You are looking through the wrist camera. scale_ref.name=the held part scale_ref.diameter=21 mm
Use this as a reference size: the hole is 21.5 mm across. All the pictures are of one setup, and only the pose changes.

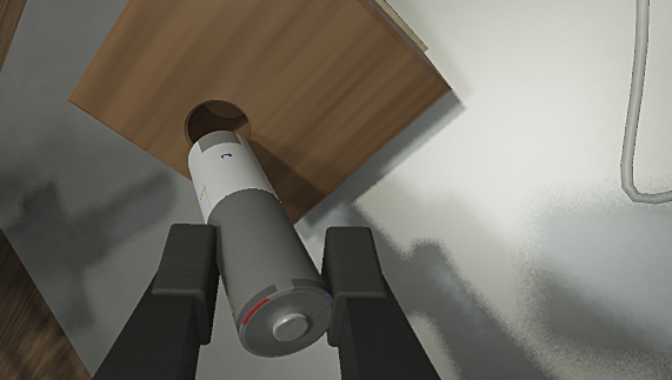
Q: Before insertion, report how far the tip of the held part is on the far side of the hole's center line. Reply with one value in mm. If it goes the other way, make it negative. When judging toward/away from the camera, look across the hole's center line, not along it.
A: 4
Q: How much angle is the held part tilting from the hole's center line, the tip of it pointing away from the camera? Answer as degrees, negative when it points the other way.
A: 6
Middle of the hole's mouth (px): (219, 132)
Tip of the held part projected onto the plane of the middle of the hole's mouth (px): (223, 145)

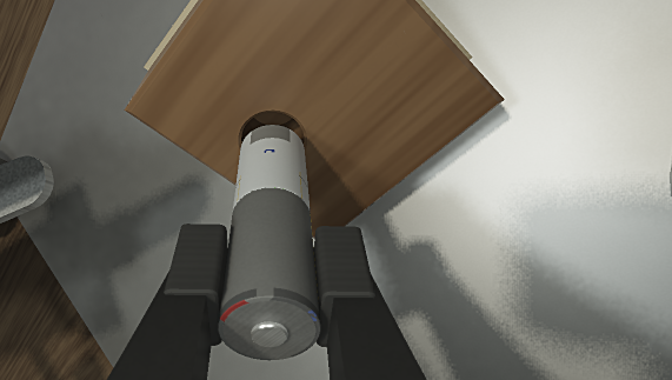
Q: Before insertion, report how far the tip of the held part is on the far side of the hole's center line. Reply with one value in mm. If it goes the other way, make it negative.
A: 0
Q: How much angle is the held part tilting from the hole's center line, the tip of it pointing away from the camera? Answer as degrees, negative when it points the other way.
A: 0
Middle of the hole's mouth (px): (272, 142)
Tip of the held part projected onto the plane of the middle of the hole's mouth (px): (272, 142)

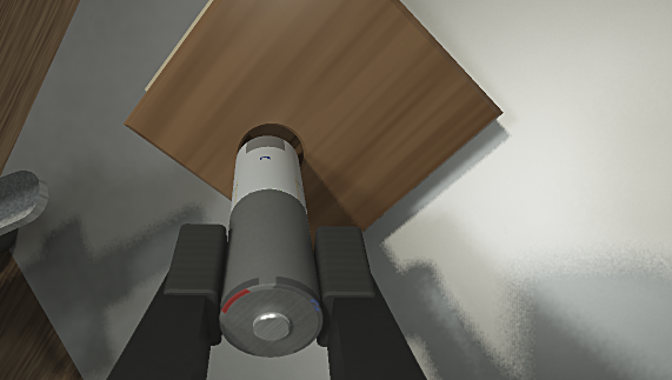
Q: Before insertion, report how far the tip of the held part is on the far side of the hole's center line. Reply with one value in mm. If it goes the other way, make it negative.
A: 2
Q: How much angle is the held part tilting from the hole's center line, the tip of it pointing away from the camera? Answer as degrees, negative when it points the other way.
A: -1
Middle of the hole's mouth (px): (272, 156)
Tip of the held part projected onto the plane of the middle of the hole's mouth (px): (267, 160)

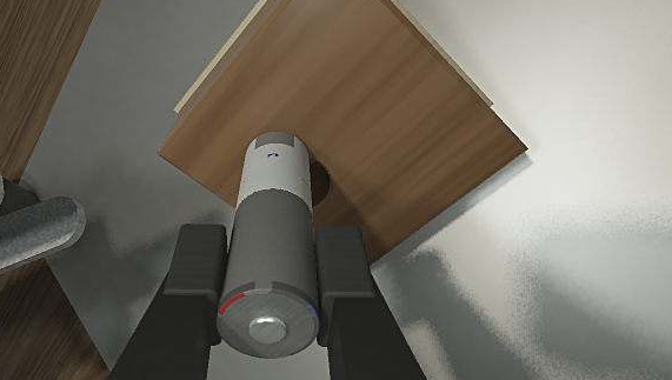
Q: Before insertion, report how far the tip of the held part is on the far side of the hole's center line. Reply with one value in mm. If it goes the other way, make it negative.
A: -11
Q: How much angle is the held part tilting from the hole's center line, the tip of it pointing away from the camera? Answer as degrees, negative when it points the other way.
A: 0
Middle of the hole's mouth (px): (299, 186)
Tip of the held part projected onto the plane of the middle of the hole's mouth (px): (277, 157)

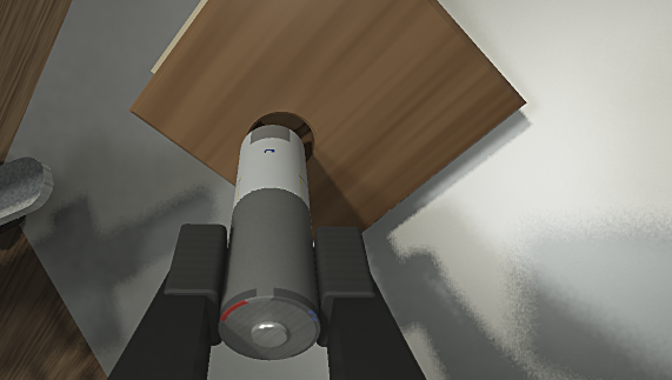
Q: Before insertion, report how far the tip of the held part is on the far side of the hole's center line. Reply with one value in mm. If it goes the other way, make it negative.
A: 3
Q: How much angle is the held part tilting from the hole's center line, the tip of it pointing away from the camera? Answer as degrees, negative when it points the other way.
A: -3
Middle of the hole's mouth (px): (281, 145)
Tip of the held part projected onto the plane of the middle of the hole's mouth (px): (272, 152)

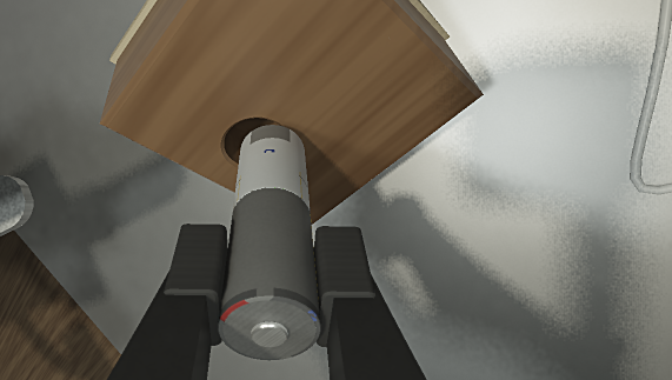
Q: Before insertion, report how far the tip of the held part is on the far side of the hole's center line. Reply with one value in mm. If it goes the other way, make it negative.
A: -1
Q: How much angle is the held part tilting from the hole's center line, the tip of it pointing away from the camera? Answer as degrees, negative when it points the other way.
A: 10
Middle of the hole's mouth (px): (256, 145)
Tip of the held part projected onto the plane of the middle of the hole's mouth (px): (271, 142)

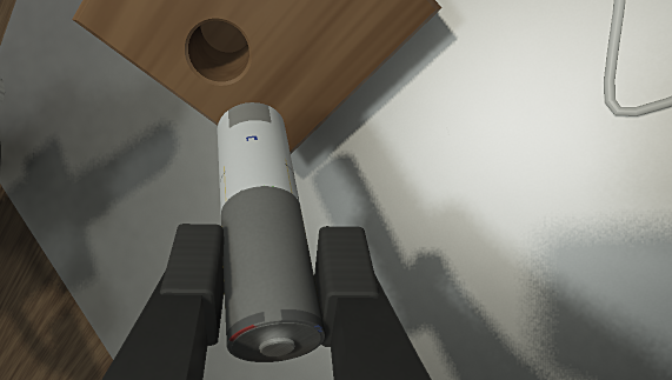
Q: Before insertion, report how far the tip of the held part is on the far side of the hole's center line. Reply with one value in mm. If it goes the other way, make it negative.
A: 10
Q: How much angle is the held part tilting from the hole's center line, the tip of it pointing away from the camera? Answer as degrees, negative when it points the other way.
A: -10
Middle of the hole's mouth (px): (218, 53)
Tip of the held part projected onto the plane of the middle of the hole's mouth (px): (255, 89)

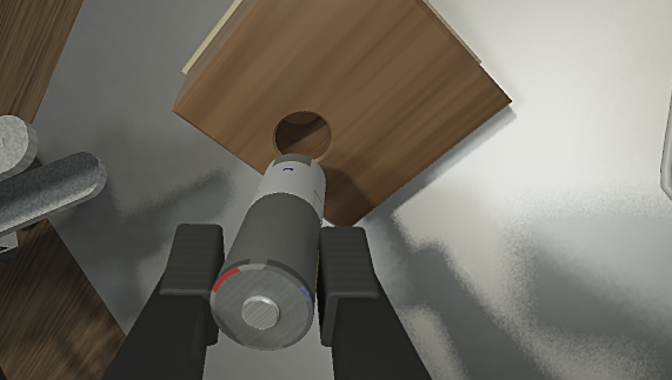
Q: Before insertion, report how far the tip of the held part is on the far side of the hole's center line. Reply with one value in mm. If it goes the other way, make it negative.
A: 2
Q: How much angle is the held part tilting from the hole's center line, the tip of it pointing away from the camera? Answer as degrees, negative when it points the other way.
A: 14
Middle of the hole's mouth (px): (303, 139)
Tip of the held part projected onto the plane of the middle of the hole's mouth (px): (292, 145)
